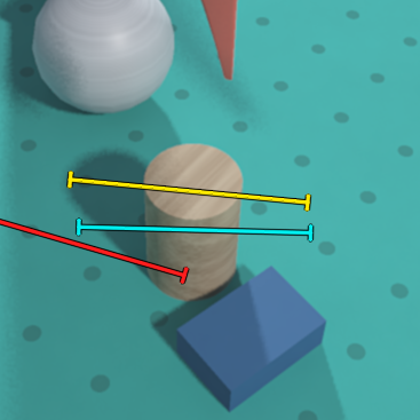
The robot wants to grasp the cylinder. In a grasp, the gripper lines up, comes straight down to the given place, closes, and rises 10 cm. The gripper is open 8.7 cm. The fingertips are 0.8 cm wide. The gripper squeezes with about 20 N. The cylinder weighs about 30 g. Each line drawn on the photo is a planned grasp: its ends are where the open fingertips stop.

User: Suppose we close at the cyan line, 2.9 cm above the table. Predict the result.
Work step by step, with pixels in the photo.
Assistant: Open fingertips: (78, 226) and (310, 232)
Way in: clear.
The fingers overlap it by 2.3 cm from their tips.
Width at the pads: 3.4 cm
Once gripped, the pads press on it about 5° from head-on.
Weight: about 30 g
Center of mass: (192, 223), 0.5 cm horizontally from the middle of where it's gripped
The pads can hold that.
Answer: It's held firmly, and lifts cleanly.
